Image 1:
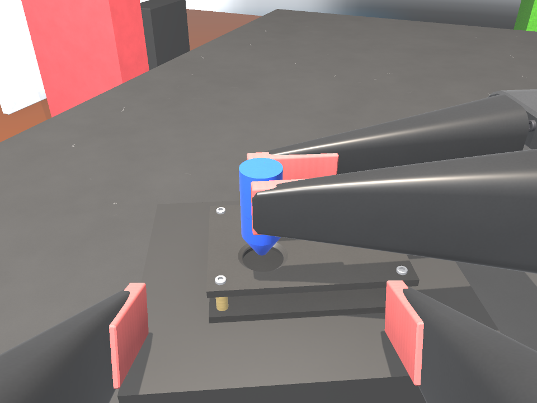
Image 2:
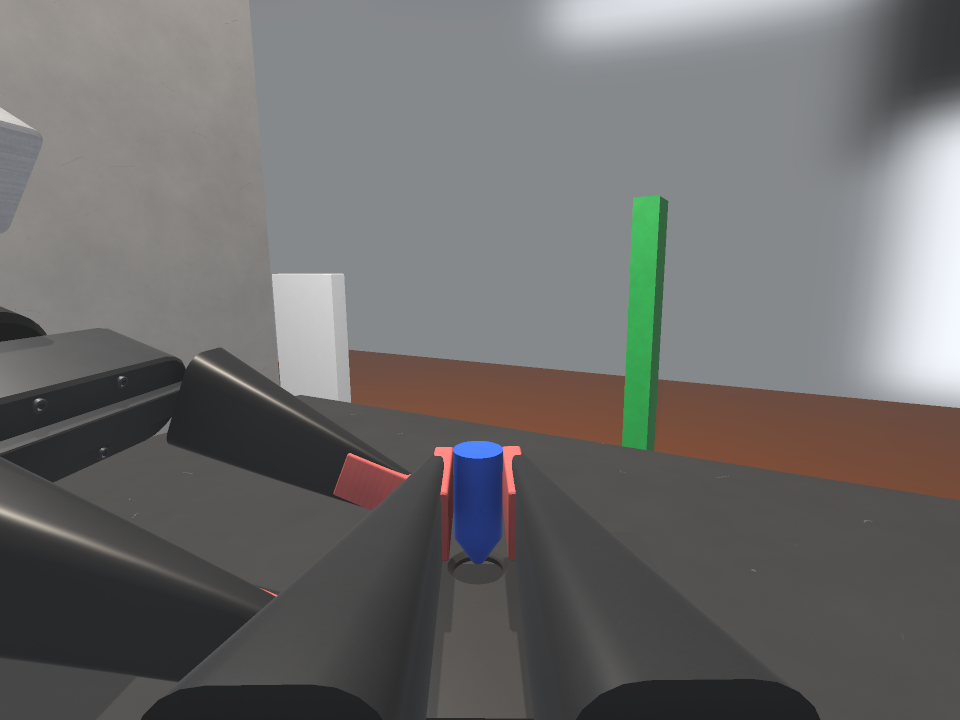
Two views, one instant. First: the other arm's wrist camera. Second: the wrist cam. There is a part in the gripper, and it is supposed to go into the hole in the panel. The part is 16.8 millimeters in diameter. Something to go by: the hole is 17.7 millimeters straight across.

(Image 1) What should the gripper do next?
It's lined up and straight, so slide it straight in.
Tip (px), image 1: (261, 252)
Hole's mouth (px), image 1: (263, 255)
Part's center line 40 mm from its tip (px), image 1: (260, 169)
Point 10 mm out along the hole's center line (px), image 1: (262, 236)
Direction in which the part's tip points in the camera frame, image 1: [0.00, 0.84, 0.54]
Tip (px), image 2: (478, 560)
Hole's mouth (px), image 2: (478, 565)
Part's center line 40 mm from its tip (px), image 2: (477, 451)
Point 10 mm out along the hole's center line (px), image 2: (477, 539)
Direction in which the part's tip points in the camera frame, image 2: [0.00, 0.98, 0.18]
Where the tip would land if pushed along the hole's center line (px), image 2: (478, 564)
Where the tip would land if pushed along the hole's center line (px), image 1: (261, 255)
